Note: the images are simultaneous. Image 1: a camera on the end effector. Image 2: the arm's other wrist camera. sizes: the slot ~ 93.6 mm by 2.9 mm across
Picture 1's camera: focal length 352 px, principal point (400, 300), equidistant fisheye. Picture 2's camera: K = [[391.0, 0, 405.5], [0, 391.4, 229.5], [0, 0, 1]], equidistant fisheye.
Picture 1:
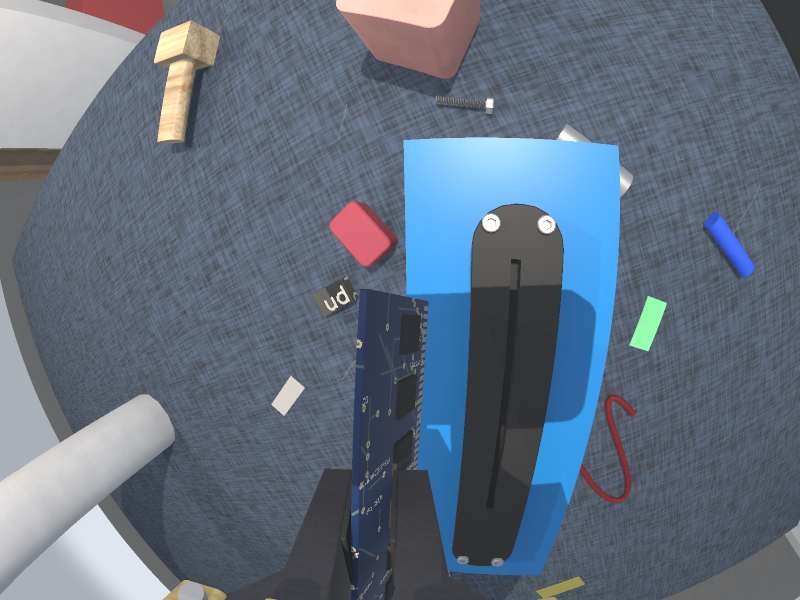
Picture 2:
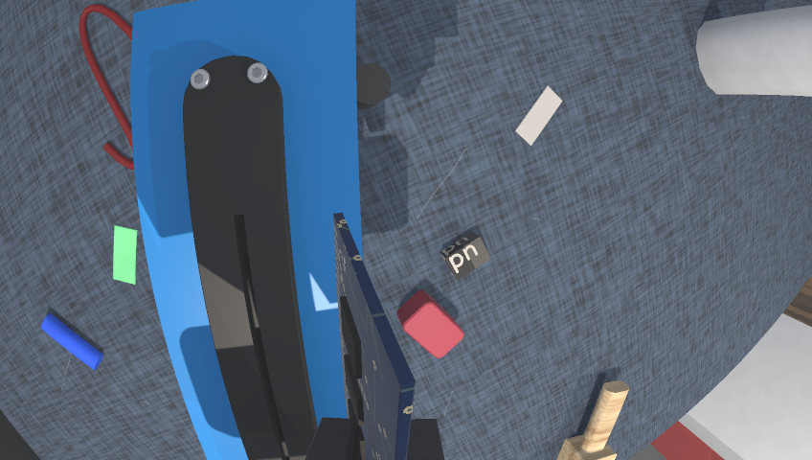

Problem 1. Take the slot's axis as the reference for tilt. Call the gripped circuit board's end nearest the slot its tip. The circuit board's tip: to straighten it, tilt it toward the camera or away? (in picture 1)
Toward, by 16°.

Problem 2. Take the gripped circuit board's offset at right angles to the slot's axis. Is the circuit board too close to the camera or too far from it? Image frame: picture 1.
Too far

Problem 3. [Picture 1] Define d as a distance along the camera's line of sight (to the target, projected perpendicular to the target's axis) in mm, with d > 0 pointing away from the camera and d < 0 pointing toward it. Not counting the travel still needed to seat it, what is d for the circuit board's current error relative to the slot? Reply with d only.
8.8

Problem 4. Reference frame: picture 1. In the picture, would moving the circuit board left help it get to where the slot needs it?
No

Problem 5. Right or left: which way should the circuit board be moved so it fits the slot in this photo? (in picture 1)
right

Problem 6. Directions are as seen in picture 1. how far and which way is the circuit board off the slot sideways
24.6 mm left

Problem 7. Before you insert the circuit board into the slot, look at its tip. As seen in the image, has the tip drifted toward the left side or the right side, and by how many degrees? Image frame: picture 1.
The right side, 8 degrees

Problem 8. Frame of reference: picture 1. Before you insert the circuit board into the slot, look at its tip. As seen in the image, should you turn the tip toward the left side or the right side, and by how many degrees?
The left side, 8 degrees

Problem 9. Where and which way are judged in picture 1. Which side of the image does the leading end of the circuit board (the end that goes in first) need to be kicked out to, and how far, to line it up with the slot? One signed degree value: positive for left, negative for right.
8°
